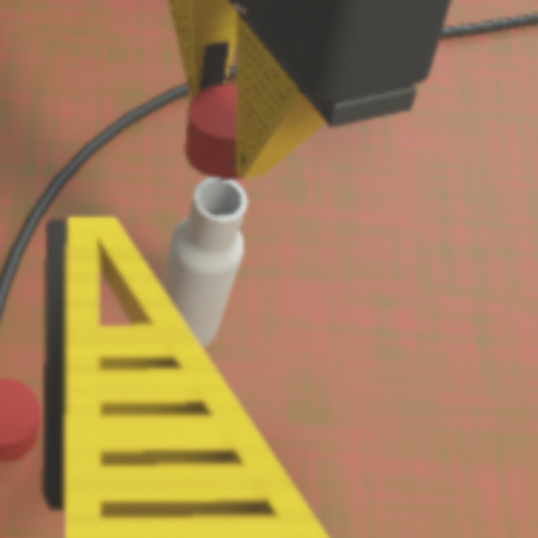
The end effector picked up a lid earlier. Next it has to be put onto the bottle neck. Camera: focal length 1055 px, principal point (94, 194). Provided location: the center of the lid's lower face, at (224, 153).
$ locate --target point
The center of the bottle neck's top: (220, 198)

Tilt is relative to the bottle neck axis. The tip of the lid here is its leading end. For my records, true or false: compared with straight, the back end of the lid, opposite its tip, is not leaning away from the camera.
False
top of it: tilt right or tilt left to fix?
right
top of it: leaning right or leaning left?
left
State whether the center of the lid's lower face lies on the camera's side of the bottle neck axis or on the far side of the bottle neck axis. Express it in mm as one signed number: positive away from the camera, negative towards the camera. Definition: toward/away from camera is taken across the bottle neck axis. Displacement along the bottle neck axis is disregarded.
+4
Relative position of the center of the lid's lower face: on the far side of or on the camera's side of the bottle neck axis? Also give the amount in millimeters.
Far side, 4 mm
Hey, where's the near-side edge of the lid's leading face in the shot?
(216, 179)
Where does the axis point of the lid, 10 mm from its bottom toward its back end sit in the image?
(227, 125)
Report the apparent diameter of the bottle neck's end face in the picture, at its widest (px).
54 px
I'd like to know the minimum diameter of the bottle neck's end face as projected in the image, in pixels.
43 px
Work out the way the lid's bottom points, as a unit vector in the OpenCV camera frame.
[0.00, 0.71, 0.71]
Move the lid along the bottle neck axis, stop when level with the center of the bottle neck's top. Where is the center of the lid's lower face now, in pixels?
(215, 183)
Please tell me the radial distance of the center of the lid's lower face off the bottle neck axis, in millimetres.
5 mm
